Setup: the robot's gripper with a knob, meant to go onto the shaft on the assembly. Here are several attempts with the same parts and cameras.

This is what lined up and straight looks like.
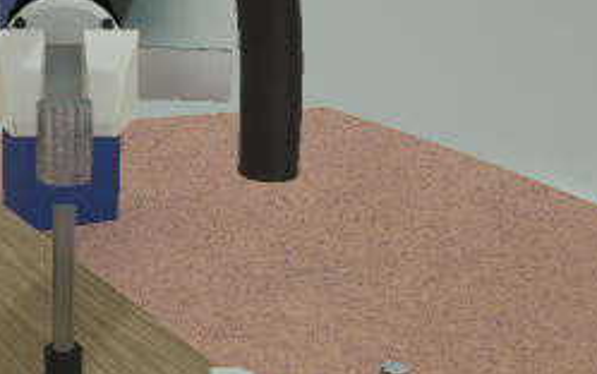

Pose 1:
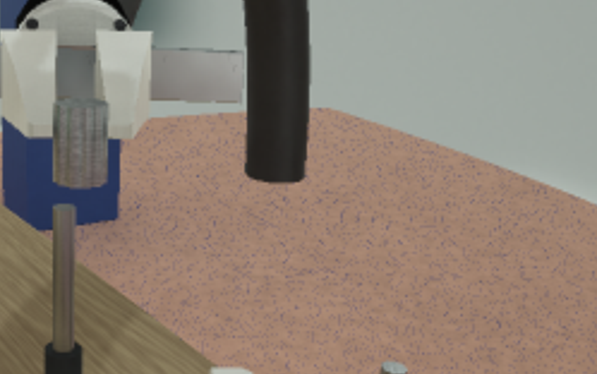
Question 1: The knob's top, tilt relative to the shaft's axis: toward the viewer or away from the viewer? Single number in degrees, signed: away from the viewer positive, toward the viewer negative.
0
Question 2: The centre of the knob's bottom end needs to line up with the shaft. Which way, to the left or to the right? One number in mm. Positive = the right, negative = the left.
-4.3
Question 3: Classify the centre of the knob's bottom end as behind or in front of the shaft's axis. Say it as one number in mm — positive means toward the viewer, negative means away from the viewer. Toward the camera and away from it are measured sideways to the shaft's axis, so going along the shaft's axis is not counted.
1.2
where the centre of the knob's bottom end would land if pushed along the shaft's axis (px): [79, 208]
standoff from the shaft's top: 8.2 mm

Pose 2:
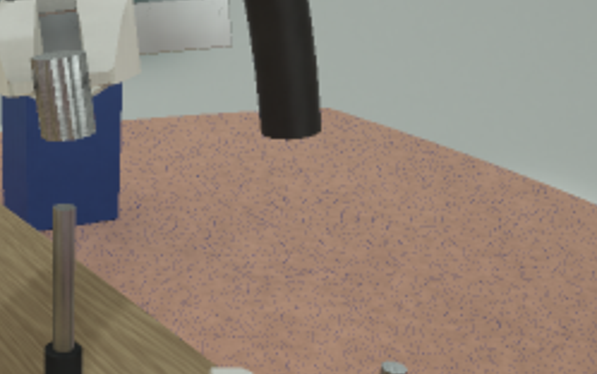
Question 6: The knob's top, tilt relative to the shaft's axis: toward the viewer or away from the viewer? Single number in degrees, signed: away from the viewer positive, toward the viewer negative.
0
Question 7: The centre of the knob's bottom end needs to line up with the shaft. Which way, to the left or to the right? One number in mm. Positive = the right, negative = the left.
-1.1
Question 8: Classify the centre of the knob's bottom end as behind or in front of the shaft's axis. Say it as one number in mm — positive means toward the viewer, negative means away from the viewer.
1.6
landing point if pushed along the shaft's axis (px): [68, 208]
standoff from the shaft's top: 21.5 mm

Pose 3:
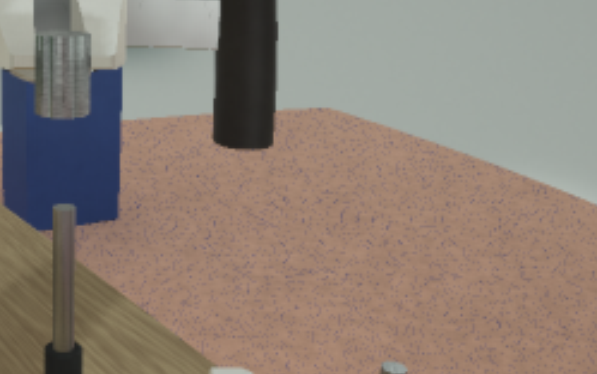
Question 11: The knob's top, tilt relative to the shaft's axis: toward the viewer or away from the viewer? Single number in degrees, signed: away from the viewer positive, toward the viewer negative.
-1
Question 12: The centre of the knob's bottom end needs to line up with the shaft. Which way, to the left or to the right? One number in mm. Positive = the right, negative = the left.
0.8
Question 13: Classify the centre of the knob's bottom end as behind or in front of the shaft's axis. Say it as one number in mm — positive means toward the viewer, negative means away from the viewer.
-1.9
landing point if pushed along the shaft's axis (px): [61, 205]
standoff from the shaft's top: 26.8 mm

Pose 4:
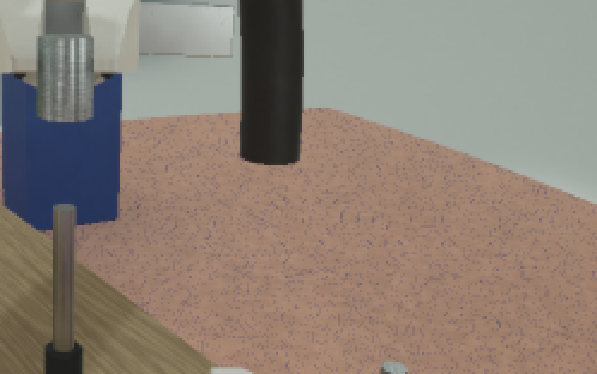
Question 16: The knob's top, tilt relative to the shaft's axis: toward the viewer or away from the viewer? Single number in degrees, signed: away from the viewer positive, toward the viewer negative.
0
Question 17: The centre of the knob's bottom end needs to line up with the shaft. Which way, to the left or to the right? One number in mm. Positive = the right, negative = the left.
0.0
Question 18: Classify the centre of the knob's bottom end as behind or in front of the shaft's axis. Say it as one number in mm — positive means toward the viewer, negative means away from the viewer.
0.1
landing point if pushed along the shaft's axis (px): [64, 207]
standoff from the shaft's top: 26.2 mm

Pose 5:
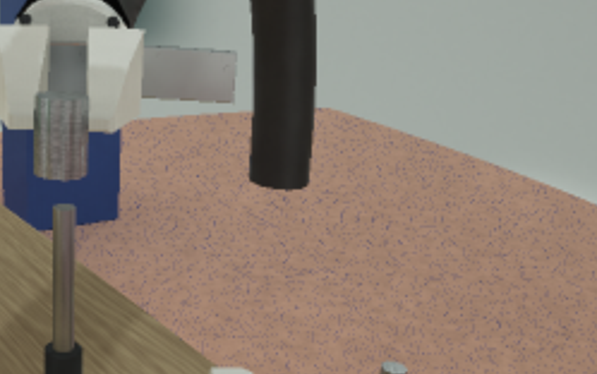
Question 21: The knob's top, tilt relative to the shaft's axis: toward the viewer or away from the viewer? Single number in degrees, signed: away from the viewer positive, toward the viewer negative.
0
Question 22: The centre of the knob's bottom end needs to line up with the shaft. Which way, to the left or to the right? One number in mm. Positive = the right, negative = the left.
1.3
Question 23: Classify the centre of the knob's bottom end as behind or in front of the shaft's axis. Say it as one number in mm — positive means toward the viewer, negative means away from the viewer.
-0.3
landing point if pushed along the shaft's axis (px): [59, 206]
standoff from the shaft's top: 9.8 mm
